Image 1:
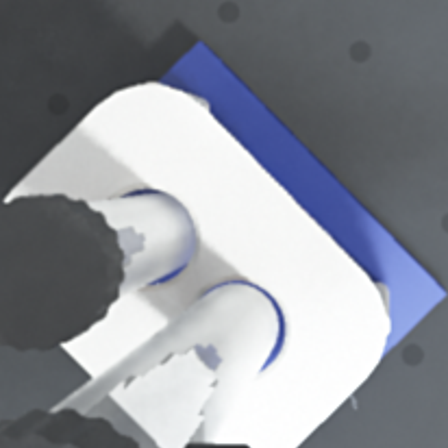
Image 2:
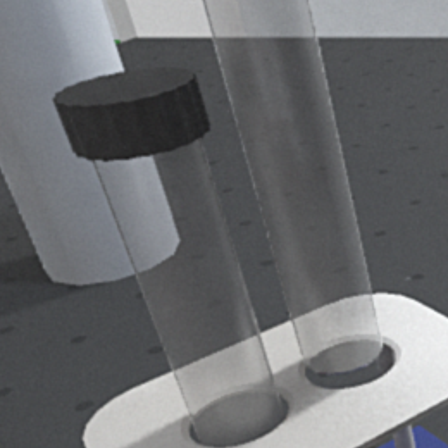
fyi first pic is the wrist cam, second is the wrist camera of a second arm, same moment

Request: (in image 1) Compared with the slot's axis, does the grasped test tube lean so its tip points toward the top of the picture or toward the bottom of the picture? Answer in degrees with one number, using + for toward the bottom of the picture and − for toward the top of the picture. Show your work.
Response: Tip at (236, 325)
50 mm back along its center line: (182, 385)
If it were straight, that would be at (182, 385)
The difference has a component of 0.0 px toward the top of the picture
At about 7.07 px/mm, that's 0.0 / 7.07 = 0.0 mm
Its back end leans asin(0.0 / 50) = 0° that way
Answer: 0
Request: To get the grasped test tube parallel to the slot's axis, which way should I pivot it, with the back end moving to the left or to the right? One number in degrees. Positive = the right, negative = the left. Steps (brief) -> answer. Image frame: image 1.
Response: Tip at (236, 325)
50 mm back along its center line: (182, 385)
If it were straight, that would be at (182, 385)
The difference has a component of 0.0 px to the right
At about 7.05 px/mm, that's 0.0 / 7.05 = 0.0 mm
Its back end leans asin(0.0 / 50) = 0° that way
Answer: 0
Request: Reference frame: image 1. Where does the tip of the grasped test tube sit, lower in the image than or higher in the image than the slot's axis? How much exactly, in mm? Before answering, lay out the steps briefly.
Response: Tip at (236, 325), slot at (236, 330)
Gap along the axis ≈ 1.4 mm
Pushed straight in, it lands at (237, 324)
Its miss has a component of 5.7 px toward the top of the picture
Scale that way ≈ 5.15 px/mm
Offset = 5.7 / 5.15 = 1.1 mm
Answer: 1.1 mm higher
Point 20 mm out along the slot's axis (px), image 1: (219, 350)
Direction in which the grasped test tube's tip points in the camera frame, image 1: [0.01, 0.01, 1.00]
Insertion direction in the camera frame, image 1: [0.01, 0.01, 1.00]
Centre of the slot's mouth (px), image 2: (350, 360)
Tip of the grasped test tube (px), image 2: (343, 354)
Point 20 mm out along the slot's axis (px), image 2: (329, 273)
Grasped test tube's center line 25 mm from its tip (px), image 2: (316, 243)
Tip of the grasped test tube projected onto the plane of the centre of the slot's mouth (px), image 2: (345, 360)
